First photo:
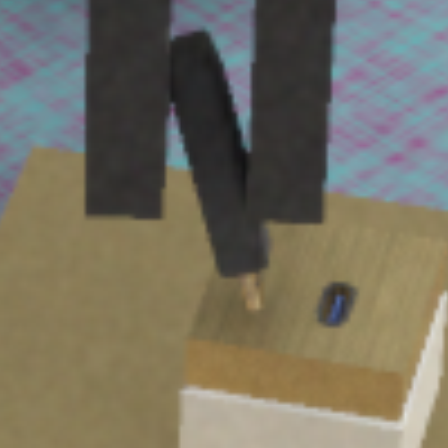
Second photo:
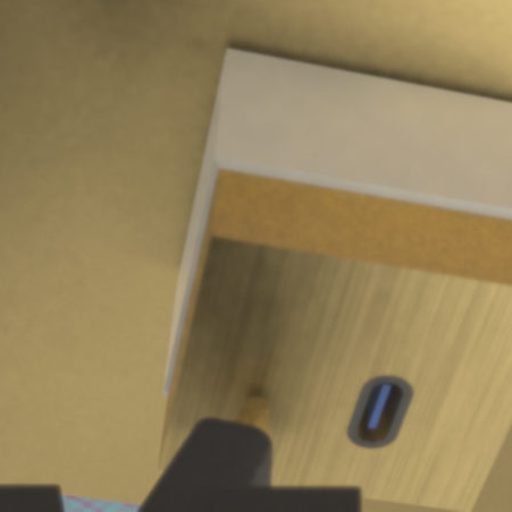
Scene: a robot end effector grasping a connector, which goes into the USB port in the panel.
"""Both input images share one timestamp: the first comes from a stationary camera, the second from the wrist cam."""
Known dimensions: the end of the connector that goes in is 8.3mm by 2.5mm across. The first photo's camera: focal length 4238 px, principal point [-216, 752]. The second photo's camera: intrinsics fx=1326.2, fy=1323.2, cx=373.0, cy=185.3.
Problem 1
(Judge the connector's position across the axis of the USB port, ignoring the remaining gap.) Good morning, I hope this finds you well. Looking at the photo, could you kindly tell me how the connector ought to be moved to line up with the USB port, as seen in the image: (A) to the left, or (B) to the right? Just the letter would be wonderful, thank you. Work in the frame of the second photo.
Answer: B
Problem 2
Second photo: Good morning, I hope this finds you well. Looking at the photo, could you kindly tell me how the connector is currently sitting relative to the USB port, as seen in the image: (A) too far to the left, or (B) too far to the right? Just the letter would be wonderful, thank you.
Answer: A
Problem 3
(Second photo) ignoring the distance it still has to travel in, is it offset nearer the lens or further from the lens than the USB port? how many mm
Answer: further from the lens, 1.2 mm
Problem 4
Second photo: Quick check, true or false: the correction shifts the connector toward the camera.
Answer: True
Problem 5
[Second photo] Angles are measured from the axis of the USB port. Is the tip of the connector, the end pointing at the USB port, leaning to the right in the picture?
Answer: Yes
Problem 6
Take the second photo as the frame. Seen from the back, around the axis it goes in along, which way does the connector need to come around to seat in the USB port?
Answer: Clockwise
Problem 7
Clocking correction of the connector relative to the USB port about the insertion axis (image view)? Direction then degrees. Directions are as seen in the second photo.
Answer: CW 11.6 deg
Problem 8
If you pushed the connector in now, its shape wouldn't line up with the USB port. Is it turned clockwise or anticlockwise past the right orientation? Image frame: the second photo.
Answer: It's turned anticlockwise past it.
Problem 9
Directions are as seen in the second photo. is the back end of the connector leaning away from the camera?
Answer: no
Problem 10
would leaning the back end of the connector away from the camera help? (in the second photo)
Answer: yes
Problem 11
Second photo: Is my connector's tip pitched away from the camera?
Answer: Yes.
